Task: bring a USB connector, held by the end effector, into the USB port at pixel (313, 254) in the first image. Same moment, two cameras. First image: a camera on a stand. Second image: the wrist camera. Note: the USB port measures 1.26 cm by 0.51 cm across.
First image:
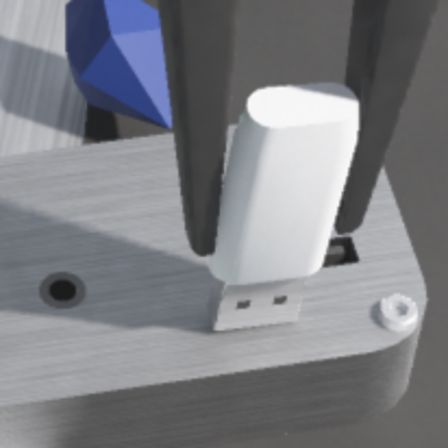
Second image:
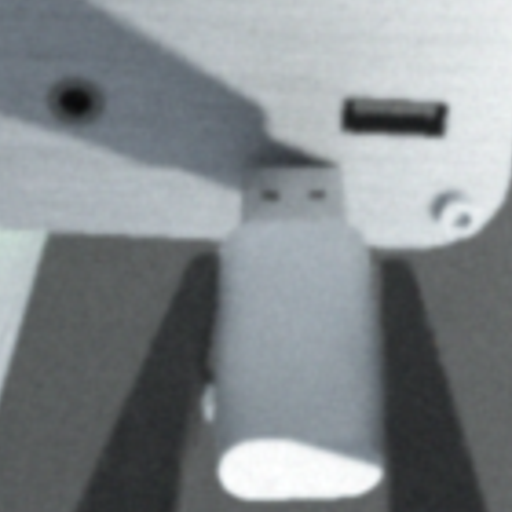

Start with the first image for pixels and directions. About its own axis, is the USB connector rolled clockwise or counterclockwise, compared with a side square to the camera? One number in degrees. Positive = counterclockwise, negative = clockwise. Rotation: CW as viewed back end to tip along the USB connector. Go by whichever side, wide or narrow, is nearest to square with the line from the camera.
+26
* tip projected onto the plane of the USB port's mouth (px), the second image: (292, 180)
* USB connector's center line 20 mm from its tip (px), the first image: (273, 224)
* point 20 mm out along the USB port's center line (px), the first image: (328, 163)
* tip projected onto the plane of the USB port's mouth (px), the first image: (251, 316)
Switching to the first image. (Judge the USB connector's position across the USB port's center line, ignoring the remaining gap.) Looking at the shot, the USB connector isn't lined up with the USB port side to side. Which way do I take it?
Right
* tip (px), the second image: (292, 182)
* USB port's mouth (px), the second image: (394, 117)
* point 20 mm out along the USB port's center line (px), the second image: (399, 219)
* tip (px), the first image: (251, 314)
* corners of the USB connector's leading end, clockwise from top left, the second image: (241, 167), (343, 166), (342, 198), (241, 198)
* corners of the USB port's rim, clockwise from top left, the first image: (266, 247), (351, 235), (360, 262), (275, 274)
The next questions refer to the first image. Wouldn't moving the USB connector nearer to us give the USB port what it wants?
No
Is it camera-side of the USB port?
Yes.
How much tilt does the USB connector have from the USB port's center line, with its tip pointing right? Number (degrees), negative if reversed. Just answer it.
-4
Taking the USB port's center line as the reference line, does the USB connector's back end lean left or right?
right
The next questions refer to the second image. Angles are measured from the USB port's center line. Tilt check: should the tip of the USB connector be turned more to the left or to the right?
right
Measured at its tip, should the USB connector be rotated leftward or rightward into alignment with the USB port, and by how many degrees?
Rightward, 4°
